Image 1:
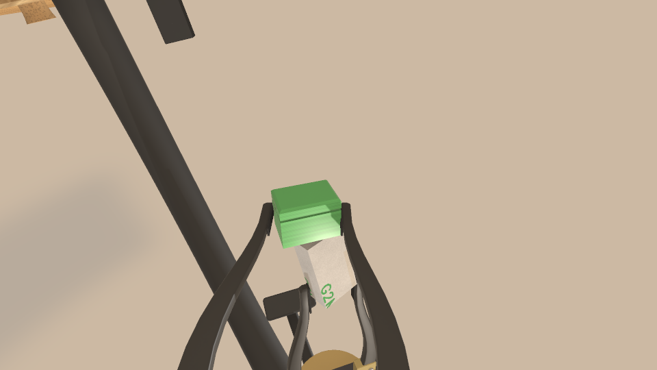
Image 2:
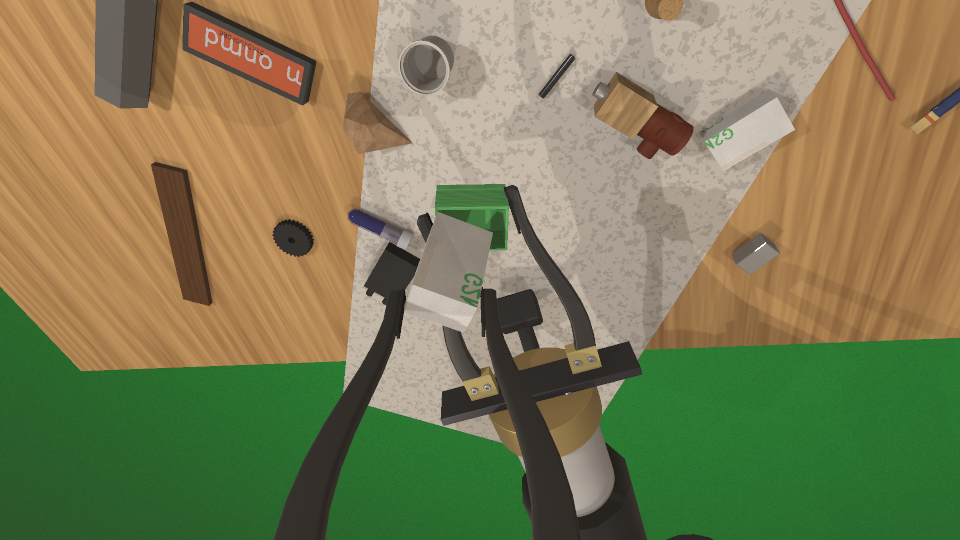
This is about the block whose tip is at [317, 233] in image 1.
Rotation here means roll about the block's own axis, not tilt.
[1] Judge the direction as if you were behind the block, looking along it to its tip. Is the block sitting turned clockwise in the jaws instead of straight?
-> yes
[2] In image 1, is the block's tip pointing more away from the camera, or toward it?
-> toward
